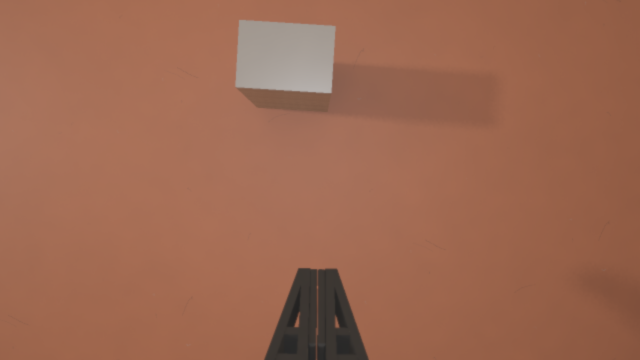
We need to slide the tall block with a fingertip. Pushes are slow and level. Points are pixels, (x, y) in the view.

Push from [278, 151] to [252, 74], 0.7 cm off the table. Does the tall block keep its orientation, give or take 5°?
No.
